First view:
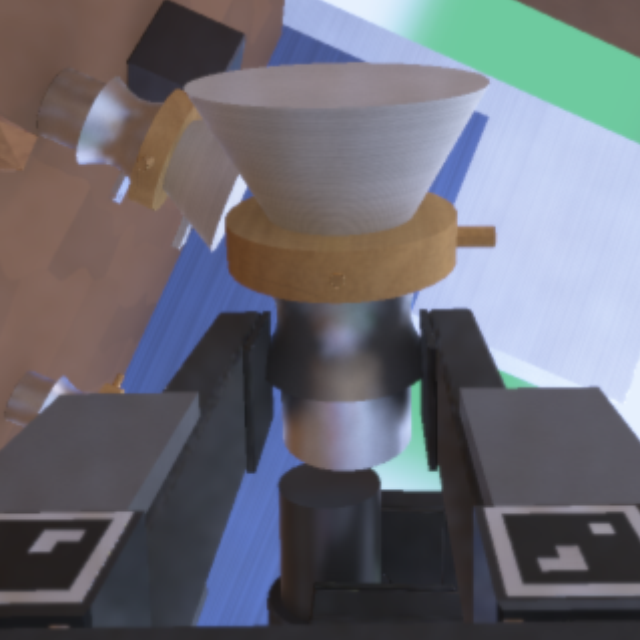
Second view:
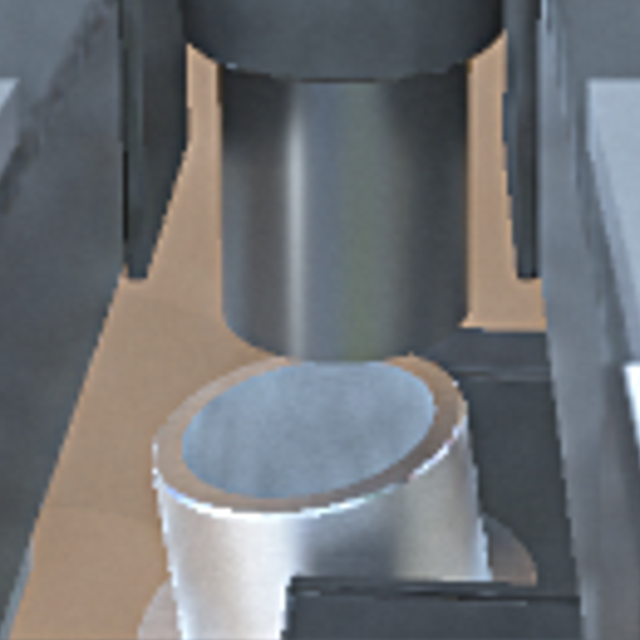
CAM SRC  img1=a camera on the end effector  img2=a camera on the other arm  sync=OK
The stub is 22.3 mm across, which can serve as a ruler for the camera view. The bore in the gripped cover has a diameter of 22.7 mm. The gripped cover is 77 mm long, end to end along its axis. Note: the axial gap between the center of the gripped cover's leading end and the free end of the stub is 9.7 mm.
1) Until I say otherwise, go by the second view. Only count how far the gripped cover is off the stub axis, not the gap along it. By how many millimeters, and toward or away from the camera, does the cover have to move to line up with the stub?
4 mm away from the camera.

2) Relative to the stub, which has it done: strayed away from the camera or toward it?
toward

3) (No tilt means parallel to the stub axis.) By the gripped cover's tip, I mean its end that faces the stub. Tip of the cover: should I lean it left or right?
Right.

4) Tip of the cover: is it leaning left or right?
Left.
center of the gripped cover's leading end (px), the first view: (347, 433)
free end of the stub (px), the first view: (329, 482)
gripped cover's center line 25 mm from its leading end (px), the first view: (344, 329)
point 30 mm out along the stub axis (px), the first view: (327, 349)
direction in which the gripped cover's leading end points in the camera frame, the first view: [0.02, 0.96, 0.29]
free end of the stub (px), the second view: (346, 303)
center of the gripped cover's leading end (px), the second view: (308, 424)
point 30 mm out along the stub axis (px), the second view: (348, 605)
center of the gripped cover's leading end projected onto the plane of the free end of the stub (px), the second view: (307, 323)
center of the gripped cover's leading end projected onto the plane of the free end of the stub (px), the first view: (348, 475)
